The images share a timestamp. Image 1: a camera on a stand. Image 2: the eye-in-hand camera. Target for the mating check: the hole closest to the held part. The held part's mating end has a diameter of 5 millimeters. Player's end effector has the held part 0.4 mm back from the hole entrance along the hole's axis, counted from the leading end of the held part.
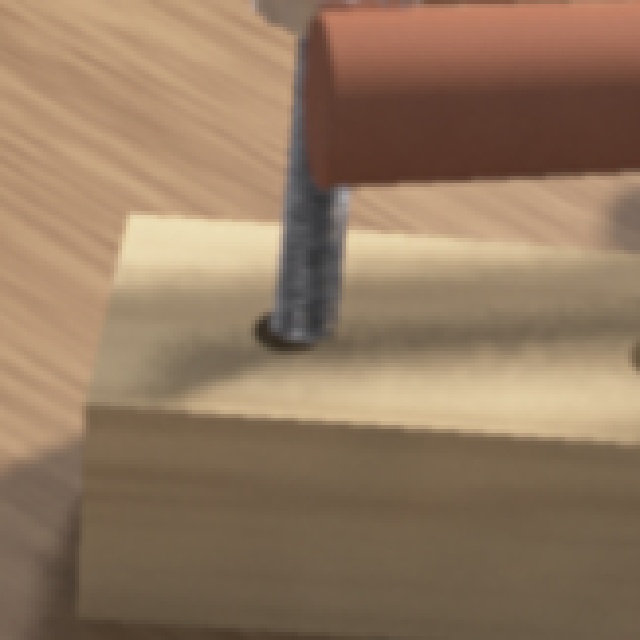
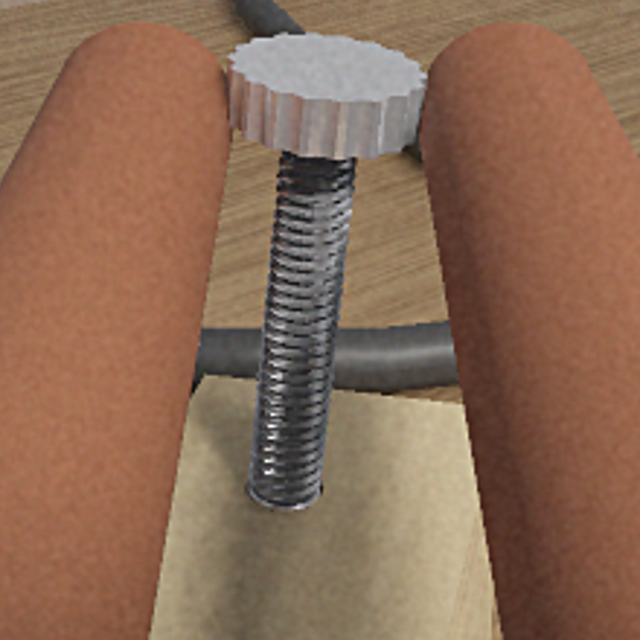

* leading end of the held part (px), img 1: (304, 326)
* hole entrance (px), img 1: (289, 331)
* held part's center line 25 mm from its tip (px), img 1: (332, 28)
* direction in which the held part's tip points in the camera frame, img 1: [-0.13, 0.93, 0.35]
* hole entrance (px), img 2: (284, 487)
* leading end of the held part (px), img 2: (283, 491)
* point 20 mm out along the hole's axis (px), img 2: (281, 216)
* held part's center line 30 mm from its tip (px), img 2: (327, 73)
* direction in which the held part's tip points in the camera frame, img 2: [-0.10, 0.93, 0.35]
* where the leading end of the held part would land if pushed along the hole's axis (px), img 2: (283, 496)
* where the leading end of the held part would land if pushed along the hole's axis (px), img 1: (304, 330)
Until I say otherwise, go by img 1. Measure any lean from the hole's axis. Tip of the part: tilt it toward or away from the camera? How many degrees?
Away, 6°
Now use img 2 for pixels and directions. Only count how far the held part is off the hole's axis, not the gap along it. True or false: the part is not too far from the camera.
True
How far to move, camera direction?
1 mm away from the camera.
